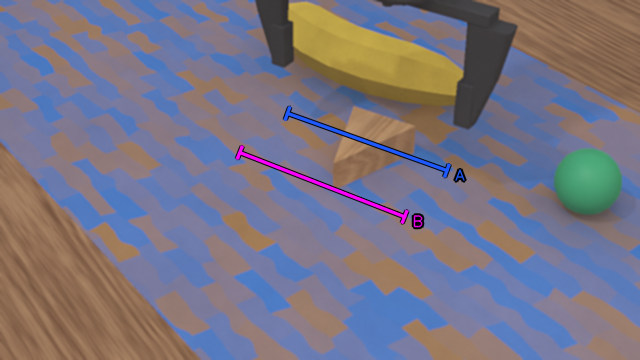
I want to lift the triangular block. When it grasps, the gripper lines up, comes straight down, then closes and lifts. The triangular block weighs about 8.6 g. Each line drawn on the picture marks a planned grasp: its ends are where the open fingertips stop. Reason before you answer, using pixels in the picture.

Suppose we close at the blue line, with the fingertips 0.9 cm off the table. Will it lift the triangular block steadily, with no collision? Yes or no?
Open fingertips: (287, 113) and (446, 170)
Way in: clear.
The fingers overlap it by 0.7 cm from their tips.
Width at the pads: 2.6 cm
Once gripped, the pads press on it about 20° from head-on.
Weight: about 8.6 g
Center of mass: (367, 144), 0.1 cm horizontally from the middle of where it's gripped
The pads can hold that.
Answer: Yes
